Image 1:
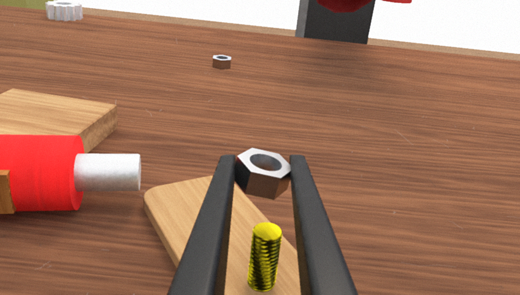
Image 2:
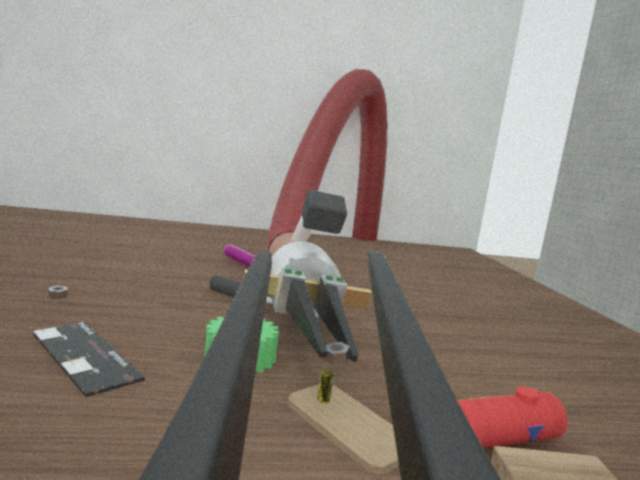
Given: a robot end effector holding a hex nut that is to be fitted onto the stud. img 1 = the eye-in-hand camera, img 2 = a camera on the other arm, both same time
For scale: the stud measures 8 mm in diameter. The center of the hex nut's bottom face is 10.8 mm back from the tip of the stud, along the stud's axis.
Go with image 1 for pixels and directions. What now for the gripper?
Tilt the hex nut's top 8° to the left, pivoting on its lower end. Shift the hex nut 3.6 mm to the right and 4.7 mm toward the viewer. Then guide it straight on.
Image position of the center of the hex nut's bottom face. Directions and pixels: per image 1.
(259, 184)
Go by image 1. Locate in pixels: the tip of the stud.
(267, 230)
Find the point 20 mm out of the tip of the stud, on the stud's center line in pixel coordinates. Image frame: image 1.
(276, 163)
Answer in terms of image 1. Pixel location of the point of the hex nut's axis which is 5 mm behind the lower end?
(264, 168)
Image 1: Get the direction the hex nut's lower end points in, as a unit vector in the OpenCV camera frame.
[-0.24, 0.87, 0.42]
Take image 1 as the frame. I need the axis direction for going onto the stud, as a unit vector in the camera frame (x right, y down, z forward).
[-0.10, 0.90, 0.43]
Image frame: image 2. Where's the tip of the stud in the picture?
(327, 372)
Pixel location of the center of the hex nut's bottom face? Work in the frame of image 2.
(337, 358)
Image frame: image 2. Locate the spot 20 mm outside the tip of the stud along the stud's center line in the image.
(331, 339)
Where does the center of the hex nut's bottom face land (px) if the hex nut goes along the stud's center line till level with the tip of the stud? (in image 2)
(334, 376)
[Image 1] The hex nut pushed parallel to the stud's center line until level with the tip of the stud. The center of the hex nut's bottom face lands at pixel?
(255, 218)
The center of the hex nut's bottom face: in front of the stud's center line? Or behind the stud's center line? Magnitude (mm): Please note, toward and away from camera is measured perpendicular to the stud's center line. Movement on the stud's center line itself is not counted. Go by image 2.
3.9 mm in front
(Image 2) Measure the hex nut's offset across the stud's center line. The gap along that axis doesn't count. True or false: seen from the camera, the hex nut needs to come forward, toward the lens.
False
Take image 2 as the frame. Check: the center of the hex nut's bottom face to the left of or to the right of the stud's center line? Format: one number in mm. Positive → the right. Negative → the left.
4.4
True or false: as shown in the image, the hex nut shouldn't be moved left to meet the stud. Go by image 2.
False
